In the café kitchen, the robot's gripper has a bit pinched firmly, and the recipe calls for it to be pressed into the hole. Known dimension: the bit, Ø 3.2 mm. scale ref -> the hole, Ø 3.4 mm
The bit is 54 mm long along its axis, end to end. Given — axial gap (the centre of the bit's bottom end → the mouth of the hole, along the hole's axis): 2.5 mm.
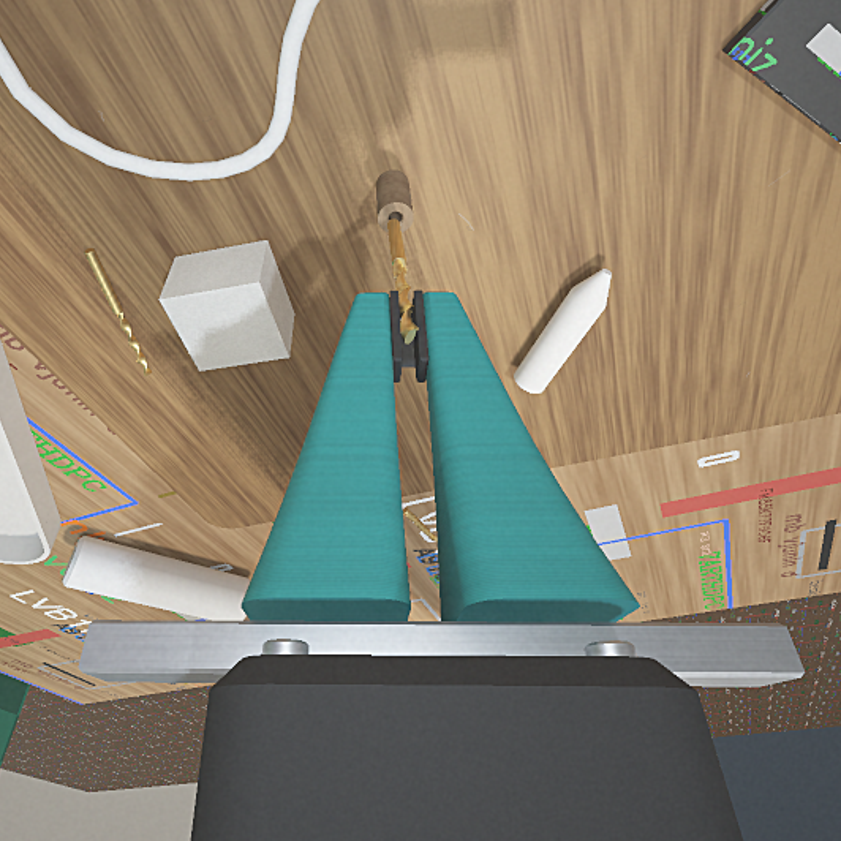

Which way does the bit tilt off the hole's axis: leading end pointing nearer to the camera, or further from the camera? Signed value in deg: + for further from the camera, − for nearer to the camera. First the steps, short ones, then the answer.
Leading end at (393,224)
50 mm back along its center line: (408,325)
If it were straight, that would be at (406,366)
The difference has a component of 37.7 px nearer to the camera
At about 3.91 px/mm, that's 37.7 / 3.91 = 9.6 mm
Its back end leans asin(9.6 / 50) = 11° that way, so its leading end points further from the camera
=> 11
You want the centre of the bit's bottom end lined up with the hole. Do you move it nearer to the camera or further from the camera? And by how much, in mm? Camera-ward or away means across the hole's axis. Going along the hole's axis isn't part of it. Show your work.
Leading end at (393,224), hole at (395,218)
Gap along the axis ≈ 2.5 mm
Pushed straight in, it lands at (393,219)
Its miss has a component of 0.2 px further from the camera
Scale that way ≈ 3.41 px/mm
Offset = 0.2 / 3.41 = 0.1 mm
=> 0.1 mm nearer
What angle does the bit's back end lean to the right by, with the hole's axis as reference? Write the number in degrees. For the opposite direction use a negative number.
1
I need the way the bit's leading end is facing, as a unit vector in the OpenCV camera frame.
[0.02, -0.53, 0.85]
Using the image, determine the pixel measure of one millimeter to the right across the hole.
4.0
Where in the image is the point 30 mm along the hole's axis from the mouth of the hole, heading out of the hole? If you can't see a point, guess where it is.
(402,291)
